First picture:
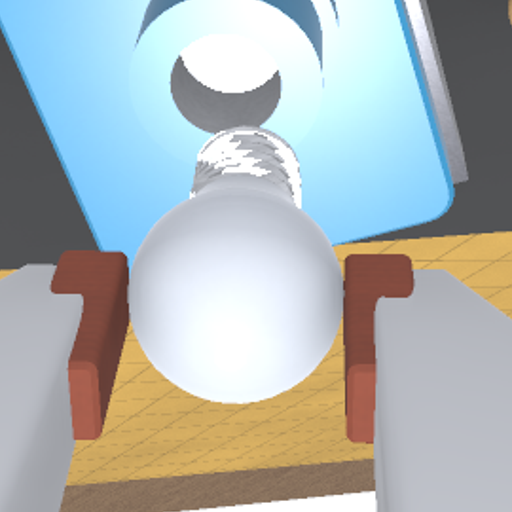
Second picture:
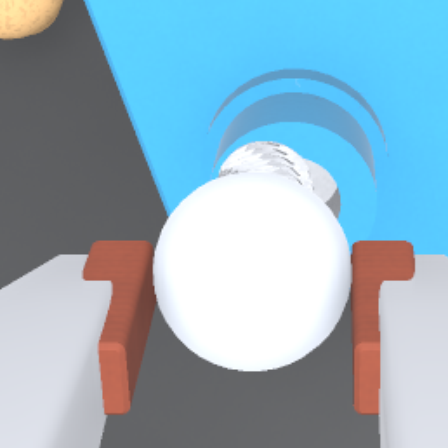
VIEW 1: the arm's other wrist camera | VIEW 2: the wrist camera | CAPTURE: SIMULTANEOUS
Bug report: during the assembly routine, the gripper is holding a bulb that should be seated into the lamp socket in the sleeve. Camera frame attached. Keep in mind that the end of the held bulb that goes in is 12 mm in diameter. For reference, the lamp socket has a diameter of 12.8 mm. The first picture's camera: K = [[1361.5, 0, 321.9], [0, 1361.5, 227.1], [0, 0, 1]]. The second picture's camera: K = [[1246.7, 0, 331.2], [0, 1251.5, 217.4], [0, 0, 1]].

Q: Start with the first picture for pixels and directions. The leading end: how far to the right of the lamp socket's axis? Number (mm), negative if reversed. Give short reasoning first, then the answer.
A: Leading end at (248, 171), lamp socket at (225, 85)
Gap along the axis ≈ 9.3 mm
Pushed straight in, it lands at (251, 133)
Its miss has a component of 31.4 px to the right
Scale that way ≈ 8.65 px/mm
Offset = 31.4 / 8.65 = 3.6 mm
Answer: +3.6
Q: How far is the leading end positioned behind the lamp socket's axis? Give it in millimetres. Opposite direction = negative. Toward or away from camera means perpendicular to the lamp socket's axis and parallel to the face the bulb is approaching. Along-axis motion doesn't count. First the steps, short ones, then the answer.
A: The first picture: leading end at (248, 171), lamp socket at (225, 85)
The second picture: leading end at (265, 184), lamp socket at (292, 203)
Let g be the gap along the axis, d the offset away from the first picture's camera, and s the offset to the right in the first picture
s ≈ 3.6 mm
In the first picture it looks 9.0 mm out along the axis: 0.42 g + 0.91 d - 0.02 s = 9.0
In the second picture it looks -2.0 mm out along the axis: 0.37 g - 0.93 d - 0.03 s = -2.0
Solving: g = 9.2 mm, d = 5.7 mm
Answer: +5.7
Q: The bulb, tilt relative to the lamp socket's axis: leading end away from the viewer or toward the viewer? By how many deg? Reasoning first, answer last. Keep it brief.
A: If it were straight, the bulb would be seen about 28° from end-on
It's seen about 28° from end-on
Its back end leans 28 - 28 = 0°
Answer: 0°
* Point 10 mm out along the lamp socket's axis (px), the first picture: (220, 124)
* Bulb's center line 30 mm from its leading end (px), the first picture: (233, 324)
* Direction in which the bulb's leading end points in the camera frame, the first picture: [0.00, -0.51, 0.86]
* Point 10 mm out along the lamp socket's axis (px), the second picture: (289, 233)
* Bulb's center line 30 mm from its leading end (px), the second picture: (249, 292)
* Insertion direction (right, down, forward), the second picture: [0.00, -0.38, 0.92]
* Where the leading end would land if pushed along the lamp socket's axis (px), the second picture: (269, 158)
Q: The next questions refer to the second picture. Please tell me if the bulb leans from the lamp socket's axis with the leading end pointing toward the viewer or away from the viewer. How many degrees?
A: 0°
